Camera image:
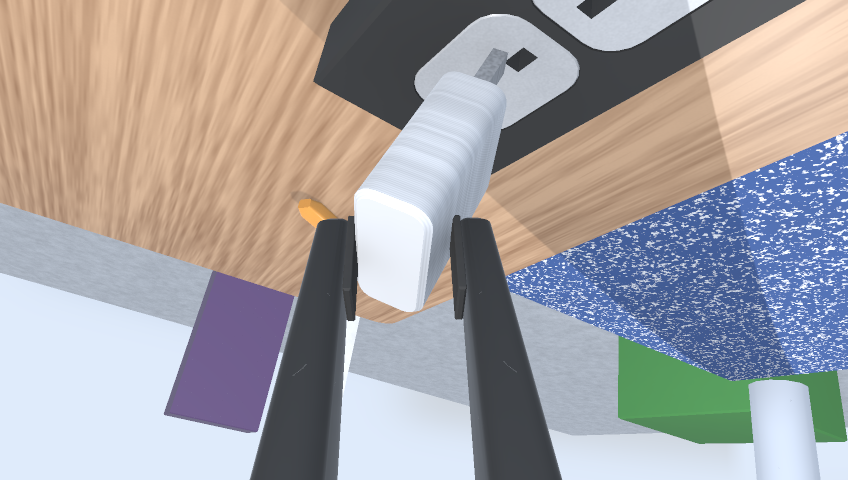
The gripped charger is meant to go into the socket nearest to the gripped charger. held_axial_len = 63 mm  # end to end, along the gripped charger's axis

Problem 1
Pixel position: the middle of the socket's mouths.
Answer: (493, 80)
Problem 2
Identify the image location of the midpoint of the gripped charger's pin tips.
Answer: (492, 94)
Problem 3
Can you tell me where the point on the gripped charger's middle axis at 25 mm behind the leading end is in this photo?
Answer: (457, 150)
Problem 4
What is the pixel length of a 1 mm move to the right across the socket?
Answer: 3.6
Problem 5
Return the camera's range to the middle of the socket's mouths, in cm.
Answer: 16.7 cm
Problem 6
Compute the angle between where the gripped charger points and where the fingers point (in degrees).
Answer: 26°
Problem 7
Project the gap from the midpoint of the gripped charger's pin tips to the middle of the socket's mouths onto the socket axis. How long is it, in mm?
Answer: 5.1 mm
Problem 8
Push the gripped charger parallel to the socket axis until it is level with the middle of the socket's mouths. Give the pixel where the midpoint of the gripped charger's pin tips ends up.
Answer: (494, 80)
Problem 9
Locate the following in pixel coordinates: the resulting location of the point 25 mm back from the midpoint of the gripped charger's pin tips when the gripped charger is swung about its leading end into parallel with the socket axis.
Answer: (482, 171)
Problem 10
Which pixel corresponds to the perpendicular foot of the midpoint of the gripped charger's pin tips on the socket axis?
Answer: (491, 95)
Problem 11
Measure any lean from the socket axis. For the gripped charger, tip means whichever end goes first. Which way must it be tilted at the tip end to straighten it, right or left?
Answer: left
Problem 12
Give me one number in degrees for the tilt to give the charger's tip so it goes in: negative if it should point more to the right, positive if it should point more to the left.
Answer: +16°
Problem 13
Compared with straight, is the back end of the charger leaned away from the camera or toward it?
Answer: Toward the camera
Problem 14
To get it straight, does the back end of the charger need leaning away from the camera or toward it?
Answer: Away from the camera
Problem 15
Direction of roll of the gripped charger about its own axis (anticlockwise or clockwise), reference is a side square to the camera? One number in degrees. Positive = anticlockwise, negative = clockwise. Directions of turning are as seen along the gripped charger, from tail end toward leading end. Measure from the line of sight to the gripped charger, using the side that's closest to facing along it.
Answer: 17
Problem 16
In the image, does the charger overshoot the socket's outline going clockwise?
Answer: No.
